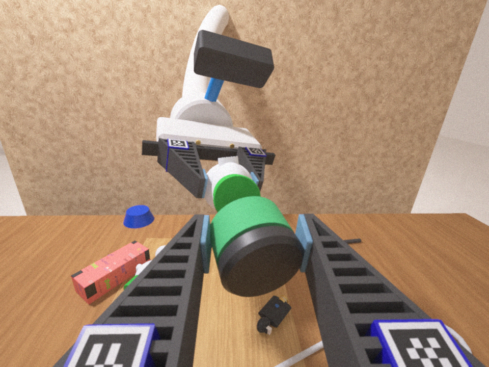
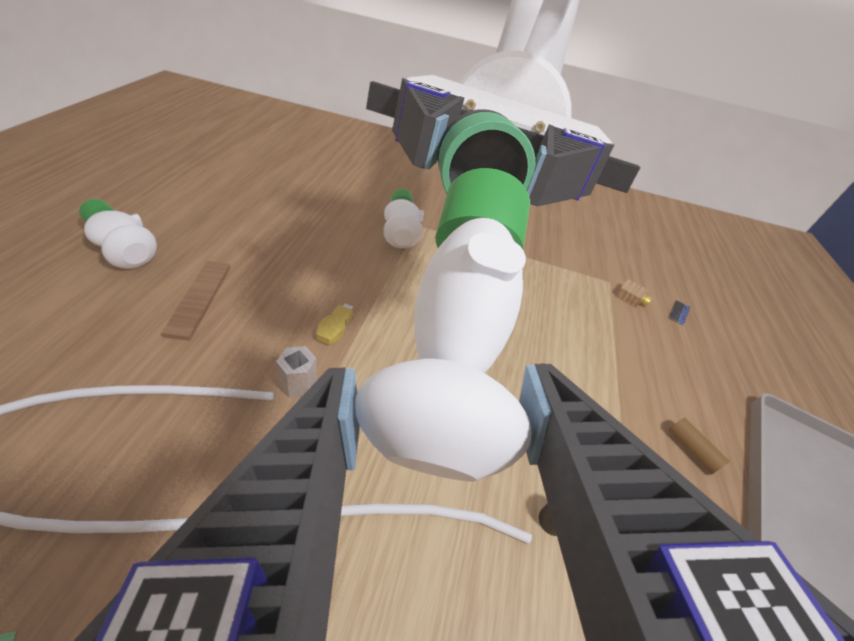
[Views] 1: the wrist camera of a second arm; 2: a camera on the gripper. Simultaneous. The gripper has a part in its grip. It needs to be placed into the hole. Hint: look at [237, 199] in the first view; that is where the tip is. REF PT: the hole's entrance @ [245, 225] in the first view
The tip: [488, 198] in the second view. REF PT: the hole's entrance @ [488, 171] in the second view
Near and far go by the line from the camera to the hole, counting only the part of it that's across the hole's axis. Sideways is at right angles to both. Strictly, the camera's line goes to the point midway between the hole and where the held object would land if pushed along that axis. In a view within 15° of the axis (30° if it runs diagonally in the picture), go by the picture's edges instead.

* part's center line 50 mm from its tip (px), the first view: [230, 189]
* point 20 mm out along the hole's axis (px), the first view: [233, 198]
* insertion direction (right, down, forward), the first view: [0.30, 0.54, -0.79]
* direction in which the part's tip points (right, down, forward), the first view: [0.13, 0.05, -0.99]
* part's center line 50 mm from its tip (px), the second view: [456, 347]
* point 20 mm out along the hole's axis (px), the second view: [498, 190]
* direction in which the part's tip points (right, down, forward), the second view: [0.23, -0.87, 0.44]
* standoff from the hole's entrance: 22.0 mm
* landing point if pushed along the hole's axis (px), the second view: [478, 177]
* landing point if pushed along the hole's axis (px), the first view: [251, 228]
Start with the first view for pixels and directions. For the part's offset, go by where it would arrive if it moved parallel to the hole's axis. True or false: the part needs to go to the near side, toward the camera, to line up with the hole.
True
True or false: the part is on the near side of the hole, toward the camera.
False
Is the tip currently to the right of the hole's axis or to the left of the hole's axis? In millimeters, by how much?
right, 1.9 mm
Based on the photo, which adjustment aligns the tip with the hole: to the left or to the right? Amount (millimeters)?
left, 1.9 mm
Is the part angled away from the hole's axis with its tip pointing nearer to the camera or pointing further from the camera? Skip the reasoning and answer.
nearer
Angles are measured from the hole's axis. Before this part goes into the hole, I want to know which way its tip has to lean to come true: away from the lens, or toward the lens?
Away from the lens
